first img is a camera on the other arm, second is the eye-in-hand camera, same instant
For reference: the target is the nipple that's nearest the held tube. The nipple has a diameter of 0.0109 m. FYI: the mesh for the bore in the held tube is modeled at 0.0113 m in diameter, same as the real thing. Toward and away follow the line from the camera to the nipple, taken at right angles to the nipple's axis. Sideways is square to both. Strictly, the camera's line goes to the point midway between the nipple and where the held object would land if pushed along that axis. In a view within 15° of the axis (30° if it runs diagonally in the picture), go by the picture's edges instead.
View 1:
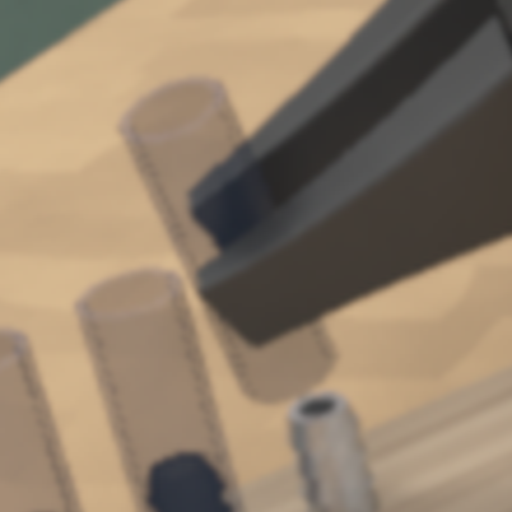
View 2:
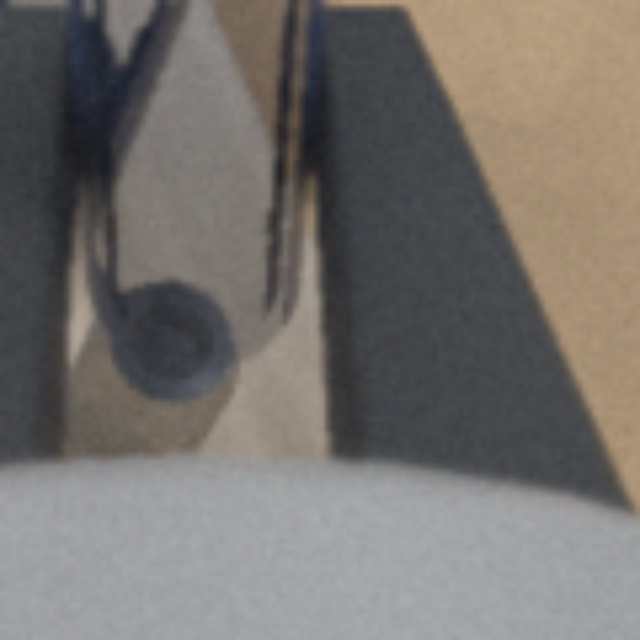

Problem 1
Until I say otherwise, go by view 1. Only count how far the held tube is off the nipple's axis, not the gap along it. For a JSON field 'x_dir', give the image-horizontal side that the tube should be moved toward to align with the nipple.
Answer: right
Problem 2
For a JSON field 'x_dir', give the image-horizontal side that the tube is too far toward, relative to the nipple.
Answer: left
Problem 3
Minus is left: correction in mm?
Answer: 2.6 mm
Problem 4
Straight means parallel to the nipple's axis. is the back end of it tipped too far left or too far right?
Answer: left
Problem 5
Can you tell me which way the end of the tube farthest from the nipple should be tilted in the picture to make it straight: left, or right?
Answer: Right
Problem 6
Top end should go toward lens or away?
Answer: away
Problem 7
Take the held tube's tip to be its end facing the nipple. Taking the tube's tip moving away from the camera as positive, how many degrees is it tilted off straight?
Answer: 9°
